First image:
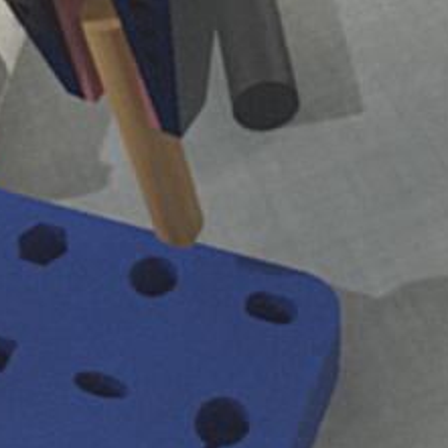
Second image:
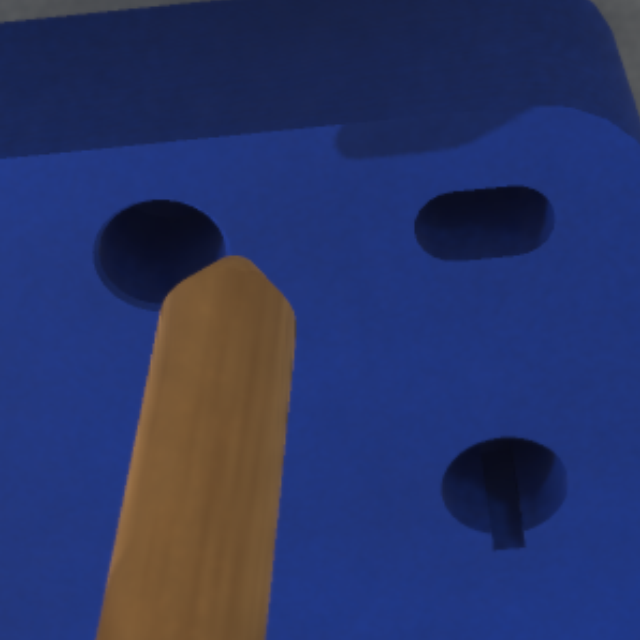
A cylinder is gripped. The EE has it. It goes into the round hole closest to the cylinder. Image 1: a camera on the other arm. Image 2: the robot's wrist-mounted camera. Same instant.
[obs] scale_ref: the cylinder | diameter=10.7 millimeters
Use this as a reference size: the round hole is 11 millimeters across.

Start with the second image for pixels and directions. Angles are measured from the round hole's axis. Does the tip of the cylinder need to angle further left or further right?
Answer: Further left
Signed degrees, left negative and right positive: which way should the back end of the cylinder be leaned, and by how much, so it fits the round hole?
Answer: +4°
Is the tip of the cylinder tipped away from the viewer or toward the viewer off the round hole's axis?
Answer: toward
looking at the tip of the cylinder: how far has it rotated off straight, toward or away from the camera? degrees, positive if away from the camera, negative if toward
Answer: -2°
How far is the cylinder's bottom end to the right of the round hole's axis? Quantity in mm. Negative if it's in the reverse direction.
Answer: 6.2
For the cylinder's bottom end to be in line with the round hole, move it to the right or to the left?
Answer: left
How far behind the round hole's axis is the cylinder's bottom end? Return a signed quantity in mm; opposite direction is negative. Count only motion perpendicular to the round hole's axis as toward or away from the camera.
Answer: -5.3
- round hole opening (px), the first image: [154, 275]
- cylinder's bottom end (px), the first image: [185, 242]
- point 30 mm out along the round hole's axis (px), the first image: [133, 186]
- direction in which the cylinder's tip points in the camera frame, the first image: [0.15, 0.46, 0.88]
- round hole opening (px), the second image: [162, 255]
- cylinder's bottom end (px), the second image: [235, 273]
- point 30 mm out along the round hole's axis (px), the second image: [143, 496]
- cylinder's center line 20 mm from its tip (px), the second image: [210, 444]
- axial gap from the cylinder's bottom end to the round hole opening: 9.4 mm
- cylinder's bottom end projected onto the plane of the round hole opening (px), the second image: [236, 208]
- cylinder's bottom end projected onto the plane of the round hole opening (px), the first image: [189, 268]
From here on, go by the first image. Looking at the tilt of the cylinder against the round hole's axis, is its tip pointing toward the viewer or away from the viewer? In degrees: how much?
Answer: toward, 1°
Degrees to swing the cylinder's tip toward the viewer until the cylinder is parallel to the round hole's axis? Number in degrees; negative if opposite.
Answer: -1
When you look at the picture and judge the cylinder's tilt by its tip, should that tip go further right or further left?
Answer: The tip should go further left.
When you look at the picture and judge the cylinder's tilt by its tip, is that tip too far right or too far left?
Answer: The tip is too far right.
